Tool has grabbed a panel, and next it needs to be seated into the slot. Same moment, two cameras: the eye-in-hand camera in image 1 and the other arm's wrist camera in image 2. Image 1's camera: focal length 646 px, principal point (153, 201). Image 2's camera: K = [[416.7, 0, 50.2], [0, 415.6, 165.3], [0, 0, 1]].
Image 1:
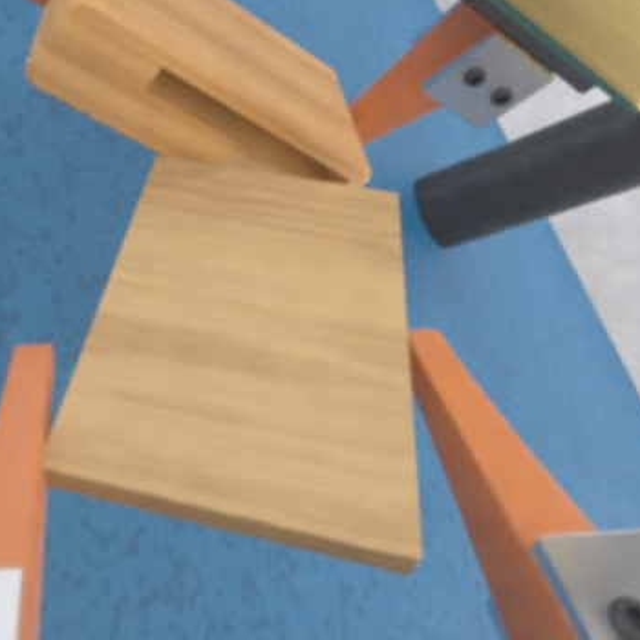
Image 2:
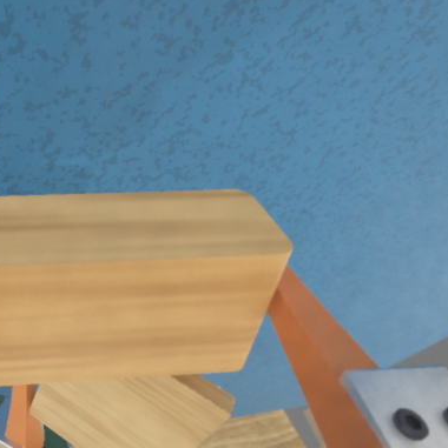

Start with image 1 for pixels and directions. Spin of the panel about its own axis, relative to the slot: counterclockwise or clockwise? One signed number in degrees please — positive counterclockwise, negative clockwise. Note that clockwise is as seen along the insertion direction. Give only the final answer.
+33

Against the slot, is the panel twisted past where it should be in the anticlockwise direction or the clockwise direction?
anticlockwise

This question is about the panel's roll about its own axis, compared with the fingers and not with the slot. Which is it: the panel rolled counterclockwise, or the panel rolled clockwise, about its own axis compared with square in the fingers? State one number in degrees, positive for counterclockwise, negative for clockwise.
+1

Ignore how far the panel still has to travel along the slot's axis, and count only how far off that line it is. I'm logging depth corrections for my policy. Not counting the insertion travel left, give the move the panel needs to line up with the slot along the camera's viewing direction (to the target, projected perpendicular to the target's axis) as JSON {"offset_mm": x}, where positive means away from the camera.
{"offset_mm": -7}

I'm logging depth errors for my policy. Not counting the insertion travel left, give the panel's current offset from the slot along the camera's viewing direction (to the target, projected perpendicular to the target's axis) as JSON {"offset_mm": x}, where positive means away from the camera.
{"offset_mm": 7}

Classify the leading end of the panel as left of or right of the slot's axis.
right

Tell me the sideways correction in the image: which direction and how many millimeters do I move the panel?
Left, 2 mm

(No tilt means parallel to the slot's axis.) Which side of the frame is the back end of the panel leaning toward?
Left

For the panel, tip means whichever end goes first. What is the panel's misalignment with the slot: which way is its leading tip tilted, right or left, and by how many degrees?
Right, 12 degrees

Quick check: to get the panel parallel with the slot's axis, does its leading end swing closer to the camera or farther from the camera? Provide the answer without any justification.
closer

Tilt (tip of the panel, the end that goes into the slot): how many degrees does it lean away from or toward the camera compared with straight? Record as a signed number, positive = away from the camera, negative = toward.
3°

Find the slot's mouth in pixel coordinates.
(253, 137)

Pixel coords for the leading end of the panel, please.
(271, 183)

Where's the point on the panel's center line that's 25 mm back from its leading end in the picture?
(256, 281)

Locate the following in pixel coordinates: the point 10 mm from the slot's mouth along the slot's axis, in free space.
(258, 171)

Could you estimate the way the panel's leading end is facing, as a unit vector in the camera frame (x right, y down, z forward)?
[0.23, -0.65, 0.72]

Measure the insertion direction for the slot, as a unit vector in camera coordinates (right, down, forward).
[0.02, -0.67, 0.74]

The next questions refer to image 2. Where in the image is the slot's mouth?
(127, 354)

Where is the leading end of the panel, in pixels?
(148, 352)

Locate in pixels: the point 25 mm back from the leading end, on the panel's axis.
(119, 396)

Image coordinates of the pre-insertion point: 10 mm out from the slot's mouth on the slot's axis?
(123, 378)

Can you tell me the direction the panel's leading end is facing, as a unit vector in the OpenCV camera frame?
[0.20, -0.78, -0.59]

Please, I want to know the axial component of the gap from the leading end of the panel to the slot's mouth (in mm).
5

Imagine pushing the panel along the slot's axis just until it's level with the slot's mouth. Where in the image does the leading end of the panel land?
(151, 339)

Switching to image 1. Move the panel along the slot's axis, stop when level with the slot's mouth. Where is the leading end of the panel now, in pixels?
(268, 165)

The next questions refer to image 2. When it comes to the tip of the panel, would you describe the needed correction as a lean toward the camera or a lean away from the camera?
Away

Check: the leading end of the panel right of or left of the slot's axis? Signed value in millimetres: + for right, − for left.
+5

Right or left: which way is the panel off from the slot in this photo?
It's off to the right.
